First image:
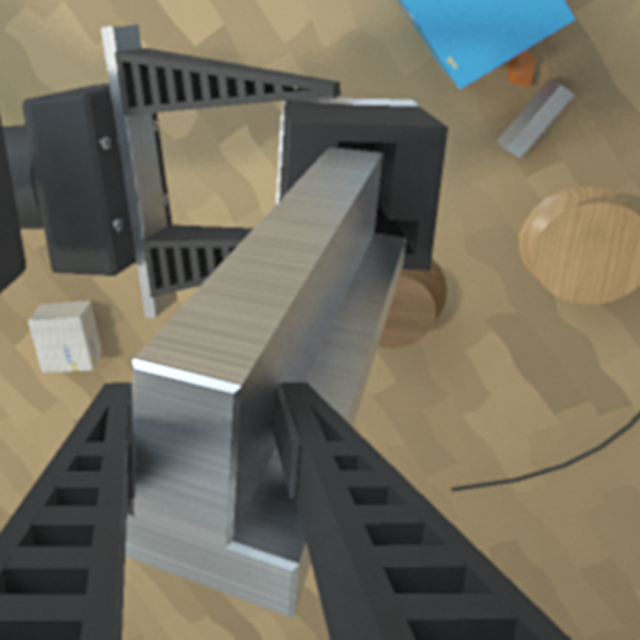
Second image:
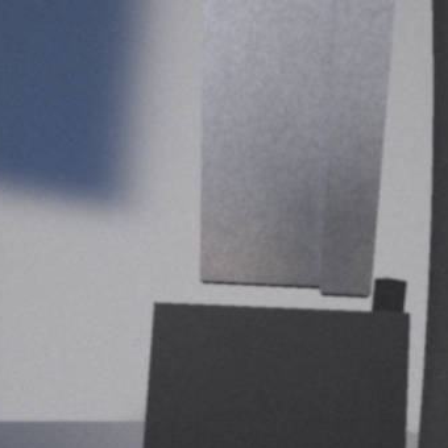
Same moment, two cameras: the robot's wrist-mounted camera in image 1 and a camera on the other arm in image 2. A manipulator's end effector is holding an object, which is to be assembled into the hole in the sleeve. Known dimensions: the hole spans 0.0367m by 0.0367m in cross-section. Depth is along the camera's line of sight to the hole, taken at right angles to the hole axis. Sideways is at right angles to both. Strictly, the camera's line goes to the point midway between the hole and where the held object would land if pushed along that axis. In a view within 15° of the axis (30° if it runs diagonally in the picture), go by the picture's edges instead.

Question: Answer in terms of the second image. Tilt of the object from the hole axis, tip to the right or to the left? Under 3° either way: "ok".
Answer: ok

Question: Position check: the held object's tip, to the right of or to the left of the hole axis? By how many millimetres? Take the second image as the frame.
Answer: 0.5 mm left

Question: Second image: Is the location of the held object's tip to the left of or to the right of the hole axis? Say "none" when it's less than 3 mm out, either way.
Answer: none

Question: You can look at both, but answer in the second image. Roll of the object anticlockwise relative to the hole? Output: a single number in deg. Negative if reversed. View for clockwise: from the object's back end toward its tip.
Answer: -0.5

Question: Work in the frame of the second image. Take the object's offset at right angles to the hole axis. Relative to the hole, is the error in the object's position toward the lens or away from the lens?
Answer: Toward the lens

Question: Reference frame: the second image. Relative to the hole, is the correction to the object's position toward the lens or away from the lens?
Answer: Away from the lens

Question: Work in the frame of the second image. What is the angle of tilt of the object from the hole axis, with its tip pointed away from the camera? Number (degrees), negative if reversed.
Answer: +17.7
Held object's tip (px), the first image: (350,204)
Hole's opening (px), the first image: (362,198)
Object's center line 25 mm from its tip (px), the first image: (334,230)
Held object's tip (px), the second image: (284,283)
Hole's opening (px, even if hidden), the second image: (284,321)
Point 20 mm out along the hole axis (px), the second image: (289,235)
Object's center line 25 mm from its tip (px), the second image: (289,164)
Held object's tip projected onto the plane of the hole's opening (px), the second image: (282,319)
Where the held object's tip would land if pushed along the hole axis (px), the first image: (346,197)
